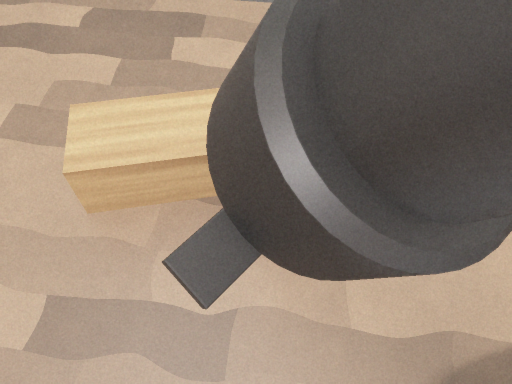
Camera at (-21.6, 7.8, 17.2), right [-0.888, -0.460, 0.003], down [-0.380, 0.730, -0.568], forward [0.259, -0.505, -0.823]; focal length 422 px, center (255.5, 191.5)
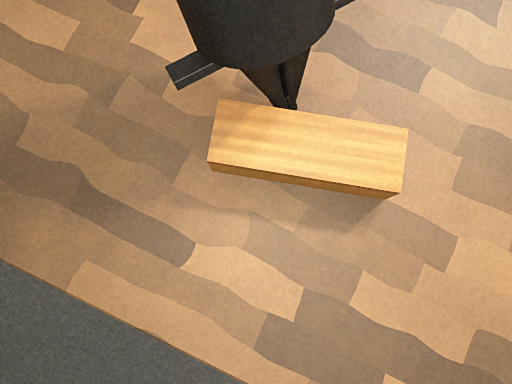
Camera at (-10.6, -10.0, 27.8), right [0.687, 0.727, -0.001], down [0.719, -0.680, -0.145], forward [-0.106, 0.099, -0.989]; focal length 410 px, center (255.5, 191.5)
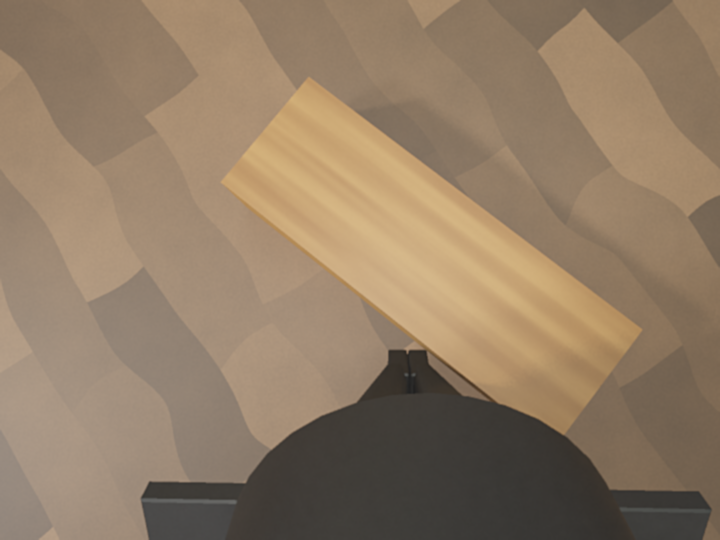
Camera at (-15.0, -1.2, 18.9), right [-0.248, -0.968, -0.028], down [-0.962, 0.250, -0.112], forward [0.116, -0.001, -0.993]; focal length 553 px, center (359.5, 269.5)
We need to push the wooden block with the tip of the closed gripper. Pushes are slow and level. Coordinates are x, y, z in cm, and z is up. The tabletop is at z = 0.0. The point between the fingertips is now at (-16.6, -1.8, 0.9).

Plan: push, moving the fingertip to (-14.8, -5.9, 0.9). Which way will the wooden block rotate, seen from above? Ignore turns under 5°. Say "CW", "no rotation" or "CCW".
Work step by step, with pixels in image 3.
The push goes from (406, 376) to (514, 291).
In image 3, it goes mostly right.
The center of mass is at (421, 261).
The push's line passes below the center of mass.
Pushing right, below the center of mass, turns it counterclockwise.
Answer: CCW

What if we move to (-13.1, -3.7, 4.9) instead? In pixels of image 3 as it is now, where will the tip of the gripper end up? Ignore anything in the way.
(449, 234)

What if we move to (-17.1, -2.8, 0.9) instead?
(442, 383)

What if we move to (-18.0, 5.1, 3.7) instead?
(173, 504)
